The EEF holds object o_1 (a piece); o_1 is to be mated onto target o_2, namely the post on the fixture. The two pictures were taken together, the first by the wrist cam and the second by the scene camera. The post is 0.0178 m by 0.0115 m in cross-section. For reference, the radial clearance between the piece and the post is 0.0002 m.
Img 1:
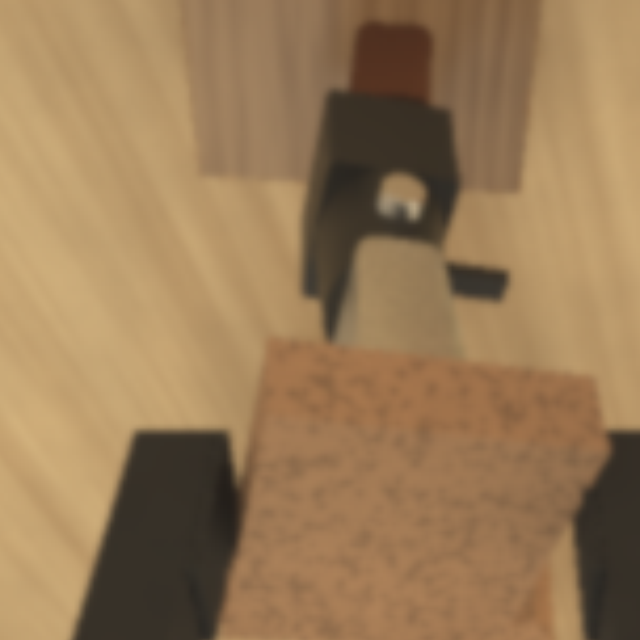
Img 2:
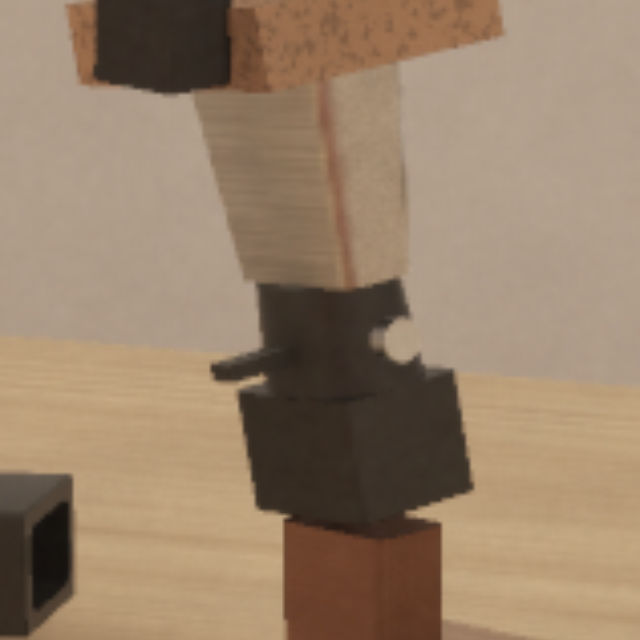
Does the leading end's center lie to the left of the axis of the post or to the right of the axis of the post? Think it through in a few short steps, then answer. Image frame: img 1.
Leading end at (373, 168), post at (387, 154)
Gap along the axis ≈ 2.1 mm
Pushed straight on, it lands at (374, 160)
Its miss has a component of 12.1 px to the left
Scale that way ≈ 7.17 px/mm
Offset = 12.1 / 7.17 = 1.7 mm
Answer: left
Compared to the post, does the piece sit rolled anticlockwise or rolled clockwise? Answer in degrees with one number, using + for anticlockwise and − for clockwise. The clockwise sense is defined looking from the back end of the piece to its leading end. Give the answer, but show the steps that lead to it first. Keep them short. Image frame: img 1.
Across its leading end, its midline runs from (312, 158) to (433, 178)
Matched to the post, that would run from (311, 168) to (435, 168)
So it's rolled about 11° clockwise
Answer: -11
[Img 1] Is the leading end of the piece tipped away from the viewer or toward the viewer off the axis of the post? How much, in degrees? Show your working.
Leading end at (373, 168)
50 mm back along its center line: (391, 448)
If it were straight, that would be at (350, 411)
The difference has a component of 36.1 px away from the viewer
At about 6.46 px/mm, that's 36.1 / 6.46 = 5.6 mm
Its back end leans asin(5.6 / 50) = 6° that way, so its leading end points toward the viewer
Answer: toward, 6°
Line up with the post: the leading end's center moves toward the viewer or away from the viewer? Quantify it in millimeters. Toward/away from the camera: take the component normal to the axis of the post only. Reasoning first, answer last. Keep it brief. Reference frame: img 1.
Img 1: leading end at (373, 168), post at (387, 154)
Img 2: leading end at (365, 500), post at (361, 521)
Let g be the gap along the axis, d the offset away from img 1's camera, and s the offset to the right in img 1
s ≈ -1.7 mm
In img 1 it looks 2.1 mm out along the axis: 0.51 g + 0.86 d + 0.01 s = 2.1
In img 2 it looks 2.6 mm out along the axis: 0.97 g + 0.18 d - 0.16 s = 2.6
Solving: g = 2.2 mm, d = 1.2 mm
Answer: toward, 1.2 mm
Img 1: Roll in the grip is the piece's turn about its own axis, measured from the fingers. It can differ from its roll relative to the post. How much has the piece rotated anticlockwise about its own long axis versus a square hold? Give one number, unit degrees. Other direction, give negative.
-15
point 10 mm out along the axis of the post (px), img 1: (384, 193)
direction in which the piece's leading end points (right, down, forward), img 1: [-0.08, -0.81, 0.58]
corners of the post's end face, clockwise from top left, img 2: (275, 519), (341, 502), (448, 523), (382, 541)
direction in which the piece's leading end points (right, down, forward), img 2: [0.13, 0.97, 0.19]
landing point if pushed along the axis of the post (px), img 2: (365, 517)
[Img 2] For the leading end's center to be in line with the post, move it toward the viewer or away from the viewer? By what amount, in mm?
toward, 2.0 mm
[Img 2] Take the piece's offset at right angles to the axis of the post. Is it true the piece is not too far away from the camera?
No
